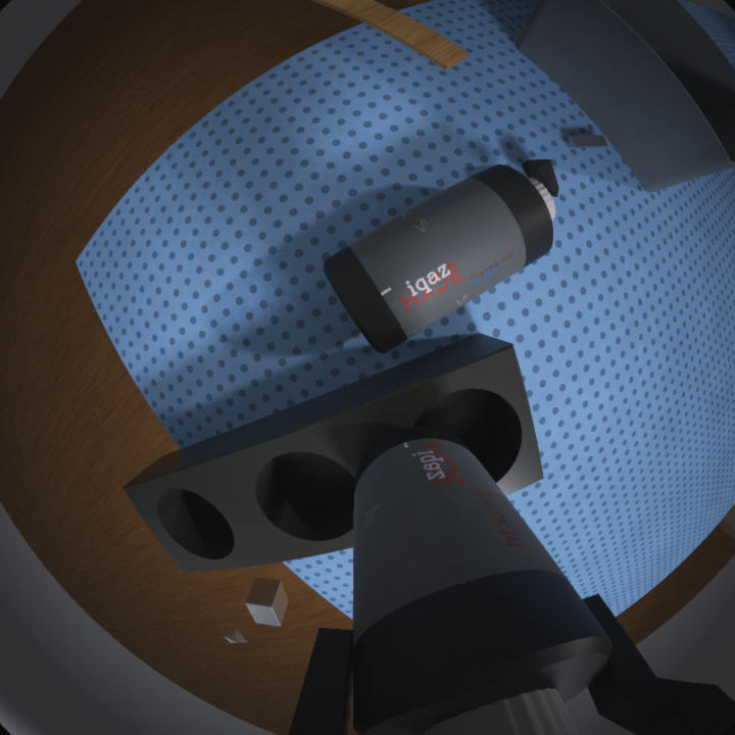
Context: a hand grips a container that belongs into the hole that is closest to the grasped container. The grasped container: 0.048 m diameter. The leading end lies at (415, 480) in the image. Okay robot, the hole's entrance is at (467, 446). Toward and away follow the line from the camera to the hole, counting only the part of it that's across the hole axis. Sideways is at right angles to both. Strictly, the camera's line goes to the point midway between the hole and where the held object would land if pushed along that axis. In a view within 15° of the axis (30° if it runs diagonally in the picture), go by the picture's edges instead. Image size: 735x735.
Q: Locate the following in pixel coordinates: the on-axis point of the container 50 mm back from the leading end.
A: (446, 572)

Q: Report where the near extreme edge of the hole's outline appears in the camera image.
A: (448, 393)

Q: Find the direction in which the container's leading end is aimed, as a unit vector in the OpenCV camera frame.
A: [-0.03, -0.17, 0.98]

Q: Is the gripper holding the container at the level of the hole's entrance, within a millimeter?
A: No

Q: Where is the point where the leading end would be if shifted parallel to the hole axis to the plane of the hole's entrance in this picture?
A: (413, 470)

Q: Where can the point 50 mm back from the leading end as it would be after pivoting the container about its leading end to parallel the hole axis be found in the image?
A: (433, 576)

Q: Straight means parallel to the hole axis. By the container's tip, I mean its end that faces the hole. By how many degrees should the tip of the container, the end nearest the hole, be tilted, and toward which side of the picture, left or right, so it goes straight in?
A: 4° to the right

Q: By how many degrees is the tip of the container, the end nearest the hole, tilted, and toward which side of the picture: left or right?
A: 4° to the left

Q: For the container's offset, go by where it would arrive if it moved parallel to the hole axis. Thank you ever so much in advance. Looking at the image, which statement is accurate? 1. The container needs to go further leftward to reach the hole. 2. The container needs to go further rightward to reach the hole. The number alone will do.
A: 2

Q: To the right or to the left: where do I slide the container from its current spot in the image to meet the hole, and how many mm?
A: To the right, 24.1 mm

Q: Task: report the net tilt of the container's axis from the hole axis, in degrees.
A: 4°
